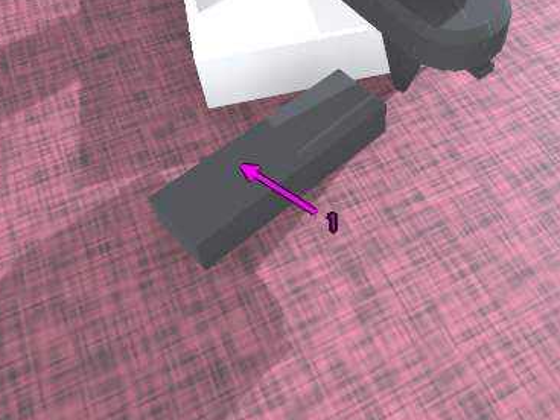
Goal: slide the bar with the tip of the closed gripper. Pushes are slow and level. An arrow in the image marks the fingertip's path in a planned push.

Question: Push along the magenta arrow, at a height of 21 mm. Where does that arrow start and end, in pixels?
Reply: From (314, 211) to (243, 167)

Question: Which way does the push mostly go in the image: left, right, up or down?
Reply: left

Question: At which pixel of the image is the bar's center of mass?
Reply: (277, 161)

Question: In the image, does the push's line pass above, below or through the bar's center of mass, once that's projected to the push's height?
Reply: Below it

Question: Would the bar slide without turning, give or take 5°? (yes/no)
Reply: no
